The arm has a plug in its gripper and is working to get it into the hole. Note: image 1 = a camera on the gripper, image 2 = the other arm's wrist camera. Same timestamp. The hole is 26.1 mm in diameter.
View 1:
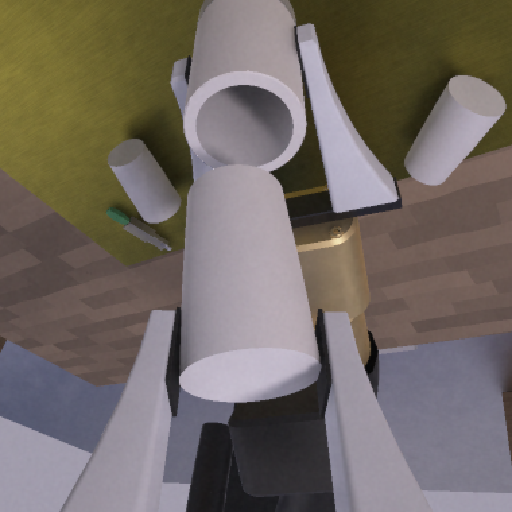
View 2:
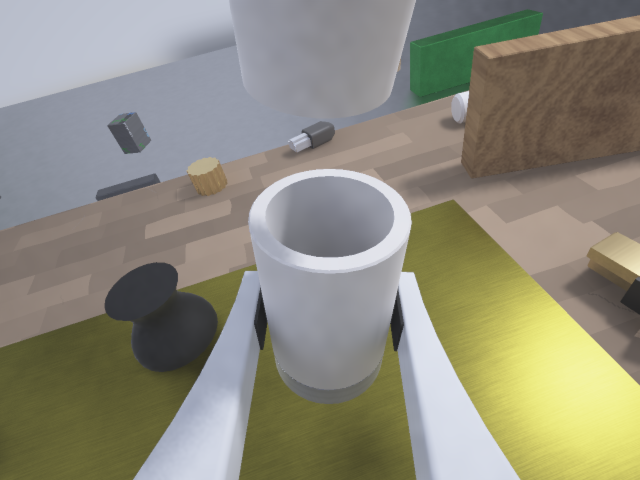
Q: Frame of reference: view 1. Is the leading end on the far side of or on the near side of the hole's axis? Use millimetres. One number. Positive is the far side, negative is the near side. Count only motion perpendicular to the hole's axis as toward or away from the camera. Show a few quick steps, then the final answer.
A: View 1: leading end at [235, 199], hole at [244, 129]
View 2: leading end at [318, 78], hole at [329, 211]
Let g be the gap along the axis, d the offset away from view 1's camera, and s the offset to the right in view 1
s ≈ -1.7 mm
In view 1 it looks 15.9 mm out along the axis: 0.59 g + 0.81 d + 0.01 s = 15.9
In view 2 it looks 20.2 mm out along the axis: 0.78 g - 0.59 d - 0.19 s = 20.2
Solving: g = 26.0 mm, d = 0.7 mm
Final answer: +0.7

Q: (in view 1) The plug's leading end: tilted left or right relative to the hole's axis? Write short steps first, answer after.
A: Leading end at [235, 199]
30 mm back along its center line: [245, 311]
If it were straight, that would be at [231, 305]
The difference has a component of 13.7 px right
At about 4.97 px/mm, that's 13.7 / 4.97 = 2.8 mm
Its rear end leans asin(2.8 / 30) = 5° that way, so its leading end points left
Final answer: left

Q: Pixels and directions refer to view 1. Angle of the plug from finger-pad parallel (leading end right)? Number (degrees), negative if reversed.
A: -5

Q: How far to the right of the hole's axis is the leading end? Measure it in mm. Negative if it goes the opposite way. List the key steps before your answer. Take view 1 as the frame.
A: Leading end at [235, 199], hole at [244, 129]
Gap along the axis ≈ 26.0 mm
Pushed straight in, it lands at [238, 132]
Its miss has a component of 6.5 px left
Scale that way ≈ 3.73 px/mm
Offset = 6.5 / 3.73 = 1.7 mm
Final answer: -1.7

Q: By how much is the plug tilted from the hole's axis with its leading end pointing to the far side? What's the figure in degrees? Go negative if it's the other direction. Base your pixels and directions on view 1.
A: -4

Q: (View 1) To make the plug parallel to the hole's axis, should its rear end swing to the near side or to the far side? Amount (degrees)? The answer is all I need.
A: near side, 4°
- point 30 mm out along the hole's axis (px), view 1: [242, 209]
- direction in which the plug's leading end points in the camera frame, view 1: [-0.08, -0.84, 0.54]
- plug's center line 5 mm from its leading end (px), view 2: [319, 43]
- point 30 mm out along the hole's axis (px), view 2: [330, 49]
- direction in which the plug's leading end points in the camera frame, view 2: [-0.06, 0.65, 0.76]
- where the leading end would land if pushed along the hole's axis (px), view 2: [320, 212]
